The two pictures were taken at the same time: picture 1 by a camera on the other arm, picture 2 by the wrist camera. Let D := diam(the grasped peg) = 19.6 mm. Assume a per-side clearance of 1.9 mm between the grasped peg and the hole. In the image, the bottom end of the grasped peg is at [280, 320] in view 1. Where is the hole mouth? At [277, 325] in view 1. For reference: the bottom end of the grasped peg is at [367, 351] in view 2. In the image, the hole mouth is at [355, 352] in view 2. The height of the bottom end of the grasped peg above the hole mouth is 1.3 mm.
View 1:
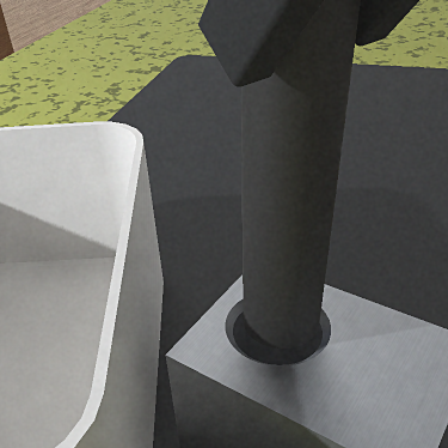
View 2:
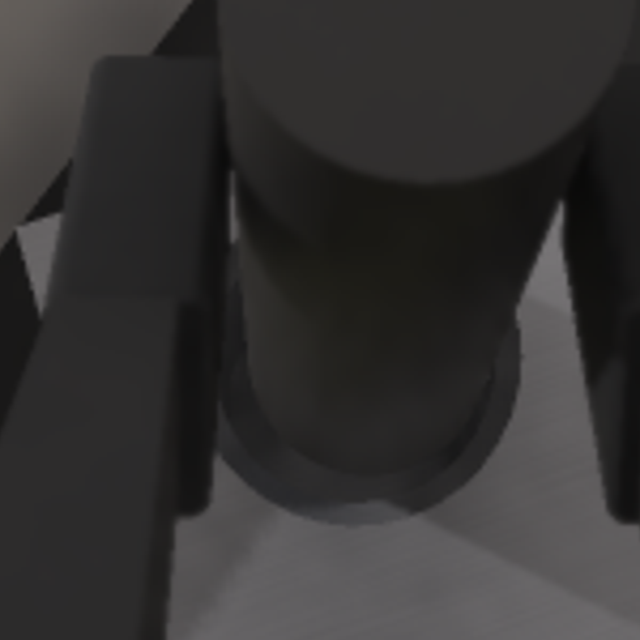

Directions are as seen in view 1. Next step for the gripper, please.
It's lined up and straight, so push it straight in.

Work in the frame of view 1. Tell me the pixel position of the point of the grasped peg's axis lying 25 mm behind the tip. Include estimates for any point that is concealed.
[285, 242]

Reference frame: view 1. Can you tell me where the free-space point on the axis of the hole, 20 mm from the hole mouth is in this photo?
[280, 265]

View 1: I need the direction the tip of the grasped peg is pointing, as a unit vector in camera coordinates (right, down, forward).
[0.05, 0.75, 0.66]

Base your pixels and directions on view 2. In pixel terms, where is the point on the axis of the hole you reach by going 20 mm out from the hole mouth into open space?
[360, 309]

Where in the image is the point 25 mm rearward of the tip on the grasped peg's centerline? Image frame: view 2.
[376, 295]

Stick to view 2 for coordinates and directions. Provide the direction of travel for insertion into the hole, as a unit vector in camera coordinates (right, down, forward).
[-0.02, 0.39, 0.92]

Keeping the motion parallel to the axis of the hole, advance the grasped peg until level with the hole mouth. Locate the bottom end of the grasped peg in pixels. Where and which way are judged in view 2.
[367, 354]

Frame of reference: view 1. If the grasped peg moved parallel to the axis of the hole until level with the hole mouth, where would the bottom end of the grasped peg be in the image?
[280, 324]
